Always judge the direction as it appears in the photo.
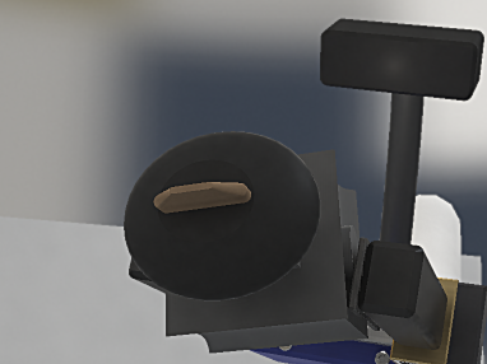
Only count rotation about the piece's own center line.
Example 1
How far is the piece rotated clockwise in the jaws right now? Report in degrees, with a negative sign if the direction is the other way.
-14
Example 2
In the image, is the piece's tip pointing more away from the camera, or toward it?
Toward
